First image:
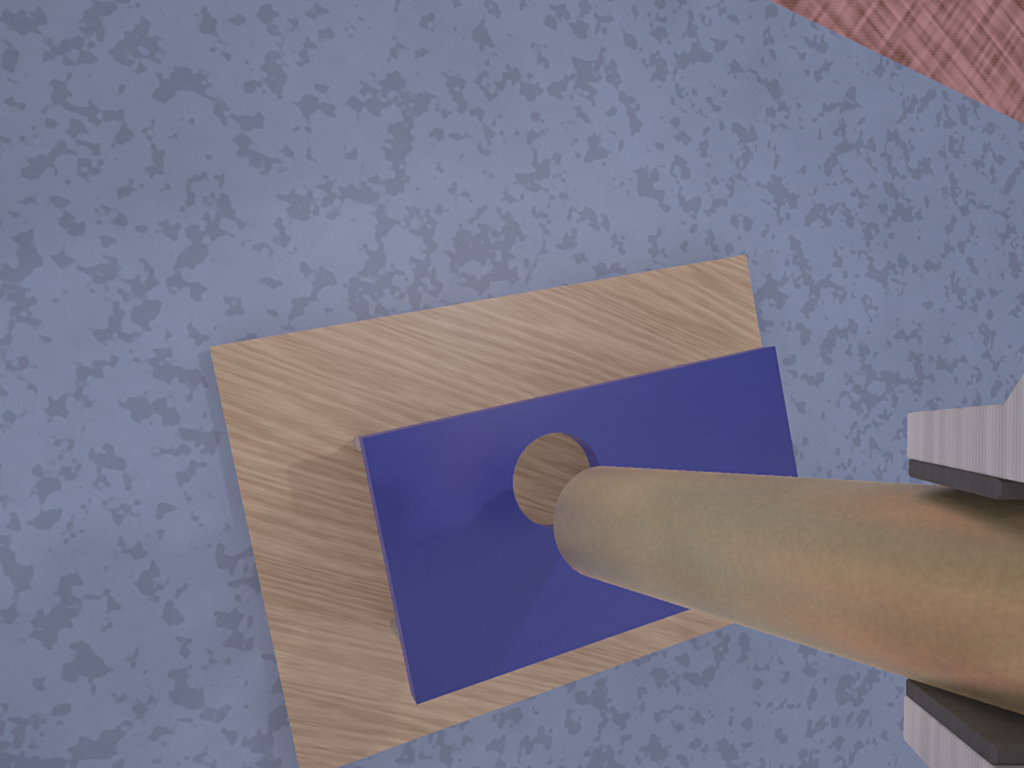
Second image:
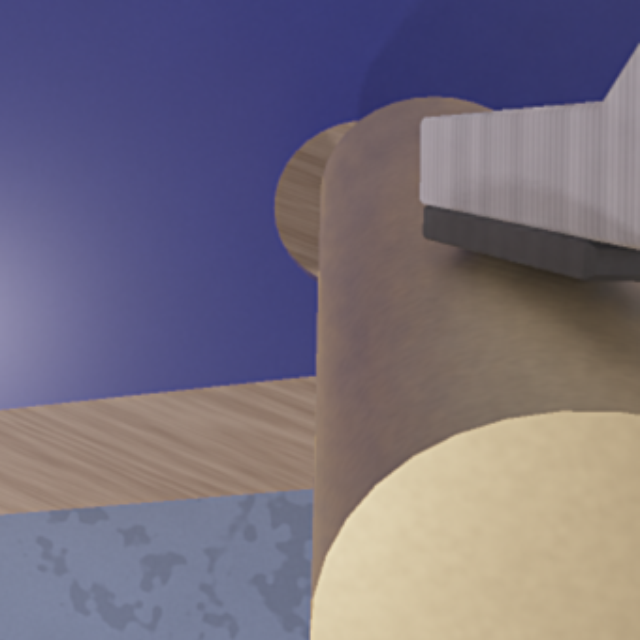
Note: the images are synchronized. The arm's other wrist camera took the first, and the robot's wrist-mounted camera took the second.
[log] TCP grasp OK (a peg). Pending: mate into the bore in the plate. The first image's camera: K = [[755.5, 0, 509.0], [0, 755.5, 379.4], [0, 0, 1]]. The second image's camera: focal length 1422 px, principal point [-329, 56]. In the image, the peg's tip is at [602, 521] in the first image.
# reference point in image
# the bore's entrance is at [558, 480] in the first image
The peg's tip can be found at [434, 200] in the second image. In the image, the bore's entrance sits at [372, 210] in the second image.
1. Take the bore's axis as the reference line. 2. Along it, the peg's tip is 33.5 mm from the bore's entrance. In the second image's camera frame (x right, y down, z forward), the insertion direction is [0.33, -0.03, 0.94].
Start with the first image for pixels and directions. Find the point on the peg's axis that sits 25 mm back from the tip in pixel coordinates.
[666, 533]
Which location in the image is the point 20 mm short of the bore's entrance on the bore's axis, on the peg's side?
[588, 489]
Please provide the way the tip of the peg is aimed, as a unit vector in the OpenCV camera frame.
[-0.42, 0.07, 0.91]
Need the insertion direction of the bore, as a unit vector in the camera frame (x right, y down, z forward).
[-0.33, 0.01, 0.94]
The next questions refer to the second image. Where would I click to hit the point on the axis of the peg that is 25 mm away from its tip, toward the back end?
[450, 242]
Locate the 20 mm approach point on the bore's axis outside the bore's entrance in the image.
[392, 230]
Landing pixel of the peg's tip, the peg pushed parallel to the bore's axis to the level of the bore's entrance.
[394, 171]
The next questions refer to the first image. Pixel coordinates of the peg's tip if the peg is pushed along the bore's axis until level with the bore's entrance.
[548, 502]
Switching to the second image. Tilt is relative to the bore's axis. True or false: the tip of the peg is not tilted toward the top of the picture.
False
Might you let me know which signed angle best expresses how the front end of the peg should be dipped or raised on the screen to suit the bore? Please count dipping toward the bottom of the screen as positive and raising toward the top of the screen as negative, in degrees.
+3.4°
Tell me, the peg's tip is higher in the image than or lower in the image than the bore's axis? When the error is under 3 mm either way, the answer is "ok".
higher
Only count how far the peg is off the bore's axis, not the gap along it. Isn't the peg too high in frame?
Yes
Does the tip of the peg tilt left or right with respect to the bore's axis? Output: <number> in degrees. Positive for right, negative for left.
5.4
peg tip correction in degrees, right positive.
-5.4
